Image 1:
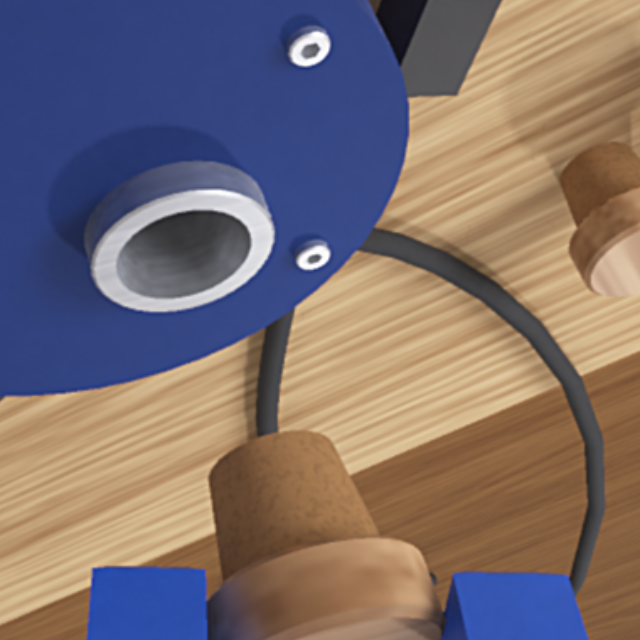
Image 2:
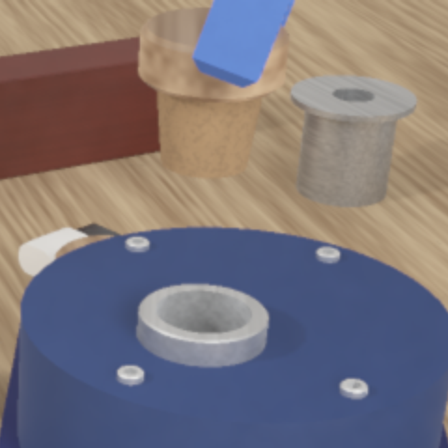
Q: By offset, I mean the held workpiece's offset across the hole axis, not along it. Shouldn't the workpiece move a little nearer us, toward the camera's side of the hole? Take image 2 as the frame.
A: No
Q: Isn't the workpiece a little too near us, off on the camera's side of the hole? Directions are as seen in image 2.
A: Yes
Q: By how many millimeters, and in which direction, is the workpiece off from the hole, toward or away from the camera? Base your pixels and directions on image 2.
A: 3.4 mm toward the camera
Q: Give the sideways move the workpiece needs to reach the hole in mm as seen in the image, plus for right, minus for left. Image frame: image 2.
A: +2.5 mm
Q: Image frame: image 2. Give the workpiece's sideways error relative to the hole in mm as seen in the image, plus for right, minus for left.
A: -2.5 mm
